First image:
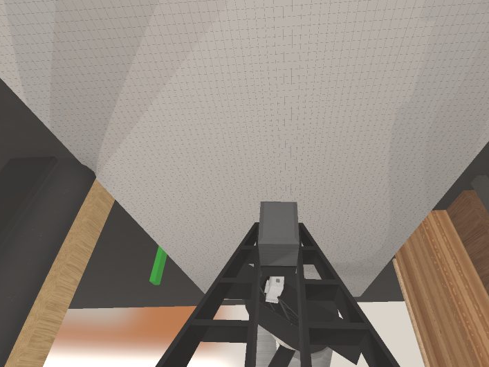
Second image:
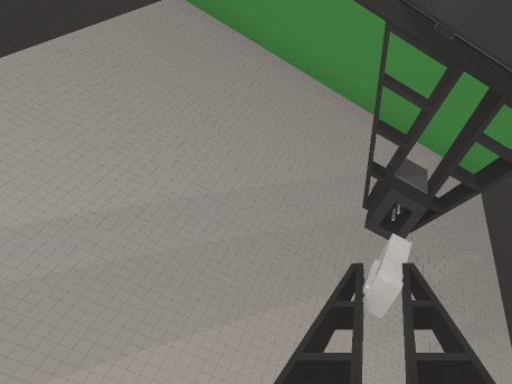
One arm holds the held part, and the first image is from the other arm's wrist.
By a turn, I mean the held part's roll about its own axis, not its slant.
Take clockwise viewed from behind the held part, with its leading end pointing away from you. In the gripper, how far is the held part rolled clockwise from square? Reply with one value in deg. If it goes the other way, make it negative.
+26
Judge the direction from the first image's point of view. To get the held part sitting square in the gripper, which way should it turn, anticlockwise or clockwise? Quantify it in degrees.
Clockwise, 26 degrees
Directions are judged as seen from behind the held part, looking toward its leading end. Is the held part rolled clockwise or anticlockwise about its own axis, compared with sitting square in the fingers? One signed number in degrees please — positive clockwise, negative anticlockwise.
+26
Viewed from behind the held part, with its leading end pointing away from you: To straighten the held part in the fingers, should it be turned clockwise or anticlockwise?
Anticlockwise
